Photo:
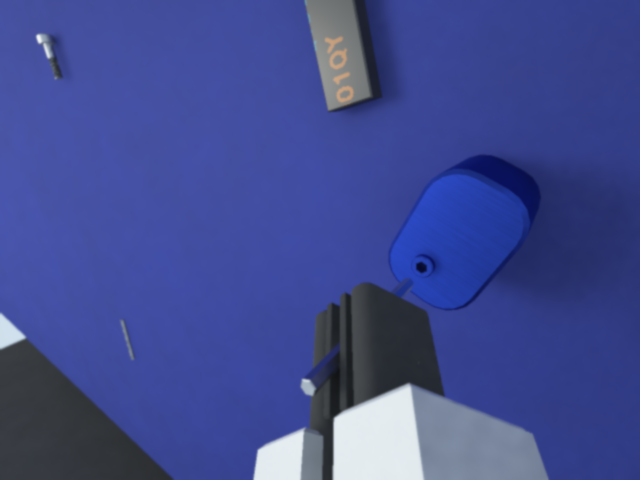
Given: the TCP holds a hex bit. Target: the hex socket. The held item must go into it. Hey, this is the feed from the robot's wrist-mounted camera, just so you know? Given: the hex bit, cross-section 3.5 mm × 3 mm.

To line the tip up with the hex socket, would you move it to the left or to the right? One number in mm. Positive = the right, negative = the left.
-1.5
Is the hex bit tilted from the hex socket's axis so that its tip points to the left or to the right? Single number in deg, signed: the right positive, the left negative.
-1
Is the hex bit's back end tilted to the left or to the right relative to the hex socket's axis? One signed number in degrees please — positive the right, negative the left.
1
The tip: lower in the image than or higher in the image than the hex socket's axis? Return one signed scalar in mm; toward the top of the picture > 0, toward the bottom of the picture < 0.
1.9
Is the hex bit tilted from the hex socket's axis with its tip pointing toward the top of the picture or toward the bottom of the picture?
Down
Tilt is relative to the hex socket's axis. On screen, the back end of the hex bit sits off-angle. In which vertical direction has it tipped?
Up
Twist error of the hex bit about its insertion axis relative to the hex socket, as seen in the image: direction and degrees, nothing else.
clockwise 18°
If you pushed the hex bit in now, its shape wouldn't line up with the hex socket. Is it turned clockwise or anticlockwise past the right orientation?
It's turned clockwise past it.
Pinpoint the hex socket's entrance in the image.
[421, 267]
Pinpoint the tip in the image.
[408, 282]
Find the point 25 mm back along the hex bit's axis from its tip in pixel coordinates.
[370, 322]
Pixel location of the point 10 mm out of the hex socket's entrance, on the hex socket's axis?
[409, 279]
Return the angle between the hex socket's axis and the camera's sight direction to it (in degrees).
30°
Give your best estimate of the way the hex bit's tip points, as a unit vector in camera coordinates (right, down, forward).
[0.56, -0.26, 0.79]
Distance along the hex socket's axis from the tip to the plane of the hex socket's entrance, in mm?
15.3 mm
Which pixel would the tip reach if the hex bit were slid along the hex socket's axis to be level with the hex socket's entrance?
[426, 263]
